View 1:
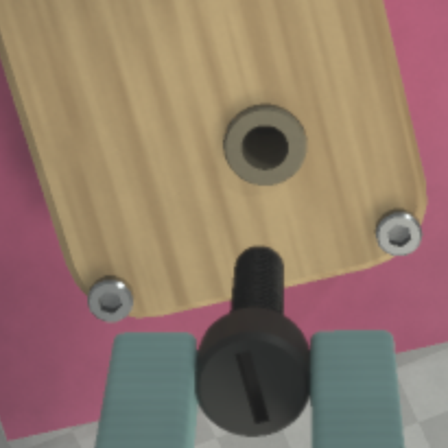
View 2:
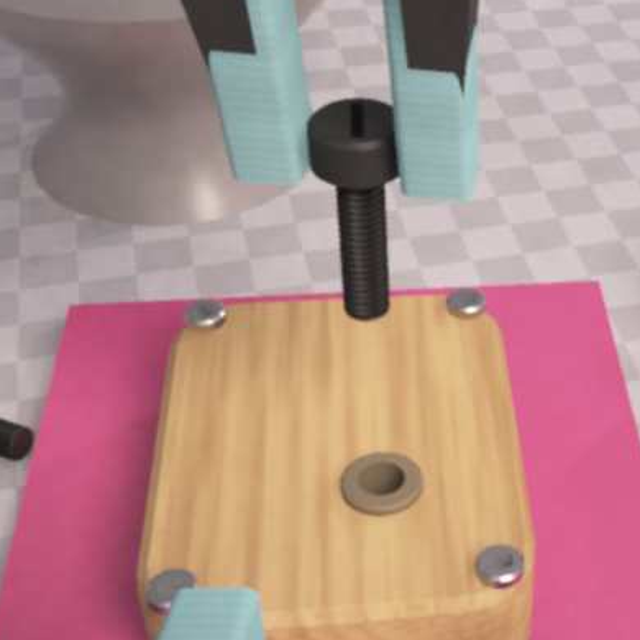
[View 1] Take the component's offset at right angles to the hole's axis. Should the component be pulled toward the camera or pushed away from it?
pulled
